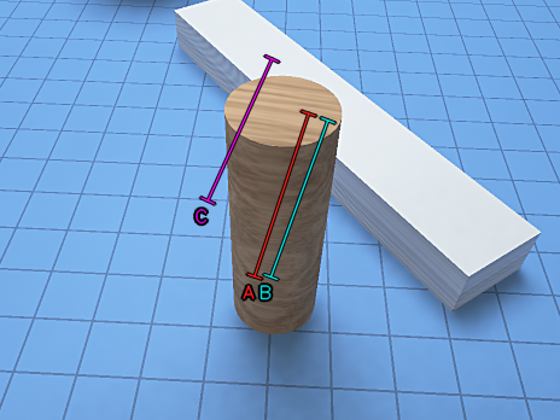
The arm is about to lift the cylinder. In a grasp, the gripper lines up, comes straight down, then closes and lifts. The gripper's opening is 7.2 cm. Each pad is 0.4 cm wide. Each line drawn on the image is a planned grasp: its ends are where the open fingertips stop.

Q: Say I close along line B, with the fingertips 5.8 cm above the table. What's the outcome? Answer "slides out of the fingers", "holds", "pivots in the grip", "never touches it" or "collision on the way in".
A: holds
